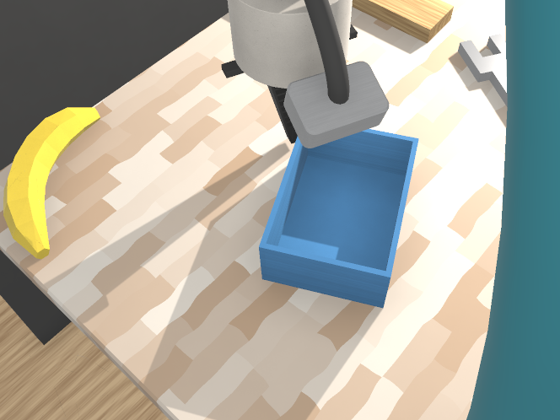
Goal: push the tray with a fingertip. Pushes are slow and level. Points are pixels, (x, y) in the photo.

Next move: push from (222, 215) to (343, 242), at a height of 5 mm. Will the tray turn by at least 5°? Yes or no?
Yes
